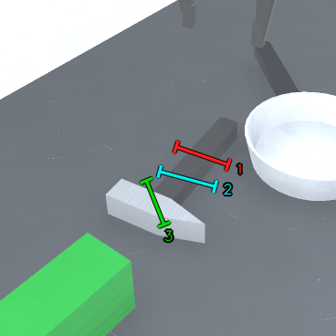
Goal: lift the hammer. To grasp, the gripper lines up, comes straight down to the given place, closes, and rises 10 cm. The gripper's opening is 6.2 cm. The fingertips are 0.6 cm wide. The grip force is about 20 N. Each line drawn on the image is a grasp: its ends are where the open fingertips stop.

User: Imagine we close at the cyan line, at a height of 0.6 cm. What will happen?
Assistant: It swings in the fingers, since they grip too far from its center of mass.
